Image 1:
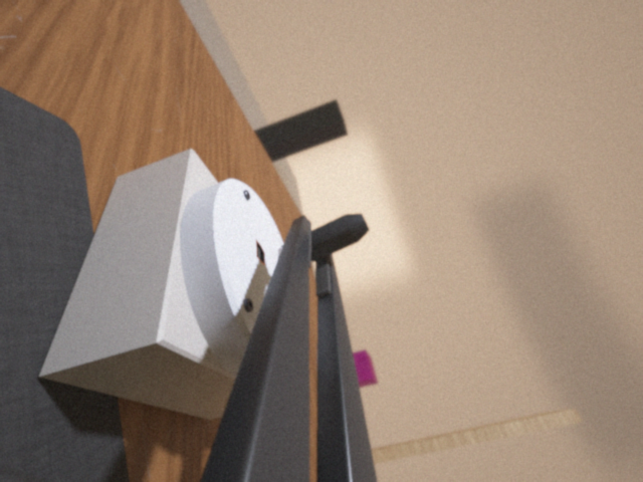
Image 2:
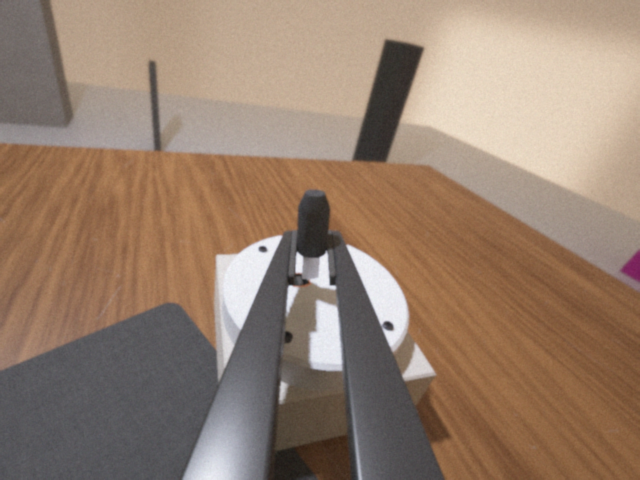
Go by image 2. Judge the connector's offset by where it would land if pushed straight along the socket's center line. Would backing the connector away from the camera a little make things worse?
No

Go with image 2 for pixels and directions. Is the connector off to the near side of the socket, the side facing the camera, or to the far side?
near

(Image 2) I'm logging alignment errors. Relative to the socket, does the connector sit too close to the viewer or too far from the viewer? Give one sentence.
It sits too close to the viewer.

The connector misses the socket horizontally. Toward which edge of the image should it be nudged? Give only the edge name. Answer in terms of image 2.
left

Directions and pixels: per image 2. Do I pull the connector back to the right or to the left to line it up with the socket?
left

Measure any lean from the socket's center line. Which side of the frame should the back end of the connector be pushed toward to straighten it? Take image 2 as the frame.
Right

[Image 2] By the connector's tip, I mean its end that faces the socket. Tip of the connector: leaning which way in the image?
Right

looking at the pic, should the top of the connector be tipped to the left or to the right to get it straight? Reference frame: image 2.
right

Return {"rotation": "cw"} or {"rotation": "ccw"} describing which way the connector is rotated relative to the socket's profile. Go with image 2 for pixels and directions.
{"rotation": "cw"}

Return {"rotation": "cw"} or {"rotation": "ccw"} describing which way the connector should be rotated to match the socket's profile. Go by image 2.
{"rotation": "ccw"}
